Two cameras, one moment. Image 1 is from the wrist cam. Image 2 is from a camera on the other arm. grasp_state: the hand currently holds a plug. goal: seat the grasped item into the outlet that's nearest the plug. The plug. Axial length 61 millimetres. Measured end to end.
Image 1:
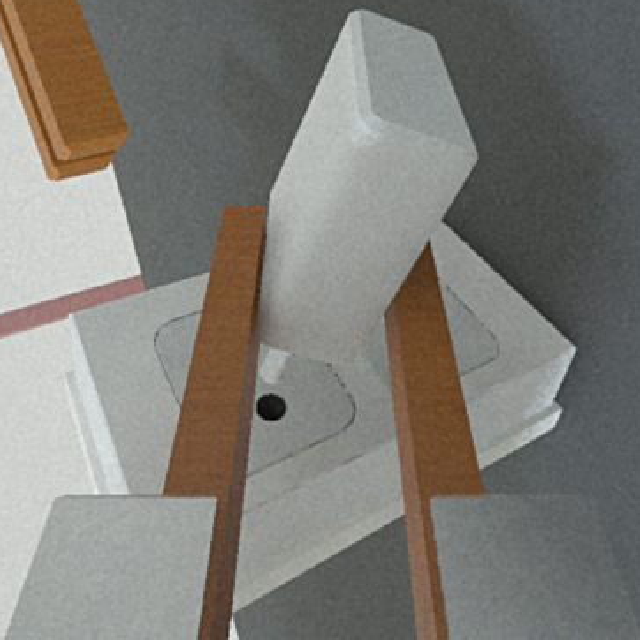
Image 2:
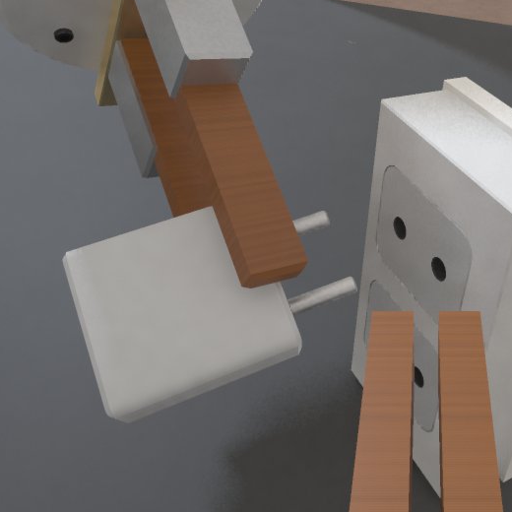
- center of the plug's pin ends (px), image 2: (340, 250)
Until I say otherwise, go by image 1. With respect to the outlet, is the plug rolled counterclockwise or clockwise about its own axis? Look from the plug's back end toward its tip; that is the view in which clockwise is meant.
clockwise
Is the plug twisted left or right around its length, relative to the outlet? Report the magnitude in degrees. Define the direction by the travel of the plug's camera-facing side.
left, 30.3°
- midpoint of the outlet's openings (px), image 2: (418, 248)
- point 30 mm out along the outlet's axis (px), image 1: (261, 267)
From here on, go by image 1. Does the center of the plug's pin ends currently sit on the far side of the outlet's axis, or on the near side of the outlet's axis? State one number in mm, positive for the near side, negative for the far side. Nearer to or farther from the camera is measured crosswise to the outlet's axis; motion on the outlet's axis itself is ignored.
+6.2
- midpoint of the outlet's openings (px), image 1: (251, 371)
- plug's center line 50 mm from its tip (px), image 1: (379, 126)
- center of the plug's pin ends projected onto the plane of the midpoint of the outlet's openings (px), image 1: (266, 398)
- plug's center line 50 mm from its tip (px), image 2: (140, 322)
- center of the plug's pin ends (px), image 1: (273, 333)
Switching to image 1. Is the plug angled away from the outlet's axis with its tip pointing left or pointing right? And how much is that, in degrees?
left, 14.7°
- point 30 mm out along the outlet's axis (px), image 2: (315, 278)
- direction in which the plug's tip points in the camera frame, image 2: [0.90, -0.32, 0.30]
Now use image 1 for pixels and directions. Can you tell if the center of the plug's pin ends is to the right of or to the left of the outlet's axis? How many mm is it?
right, 3.7 mm
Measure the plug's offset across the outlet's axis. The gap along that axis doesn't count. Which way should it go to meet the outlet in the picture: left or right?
Left
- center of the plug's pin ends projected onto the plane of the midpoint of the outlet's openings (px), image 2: (404, 232)
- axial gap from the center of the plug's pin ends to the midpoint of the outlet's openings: 19.2 mm
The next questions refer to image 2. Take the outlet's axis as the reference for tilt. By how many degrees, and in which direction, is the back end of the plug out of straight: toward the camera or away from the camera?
14.1°, away from the camera
